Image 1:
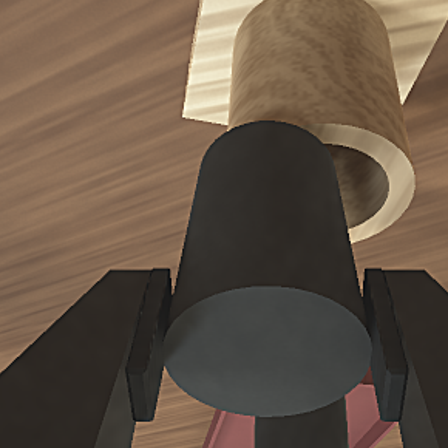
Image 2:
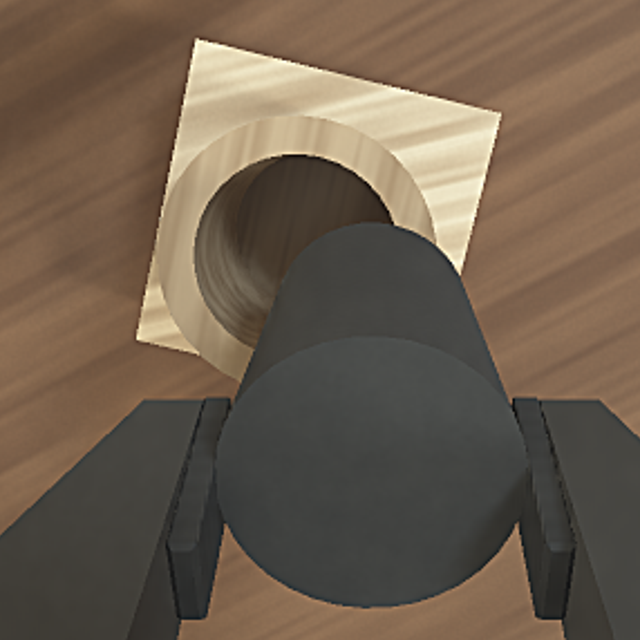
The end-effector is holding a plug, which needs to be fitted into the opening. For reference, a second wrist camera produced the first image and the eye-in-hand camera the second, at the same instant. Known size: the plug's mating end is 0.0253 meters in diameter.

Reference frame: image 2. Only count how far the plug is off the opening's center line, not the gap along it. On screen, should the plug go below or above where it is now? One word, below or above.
above
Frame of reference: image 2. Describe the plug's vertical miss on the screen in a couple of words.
Too far down
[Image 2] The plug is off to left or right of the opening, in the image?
Right
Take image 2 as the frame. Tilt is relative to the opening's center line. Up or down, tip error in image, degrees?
Up 11°
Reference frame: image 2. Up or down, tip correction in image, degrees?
Down 11°
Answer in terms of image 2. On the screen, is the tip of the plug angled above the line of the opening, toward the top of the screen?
Yes
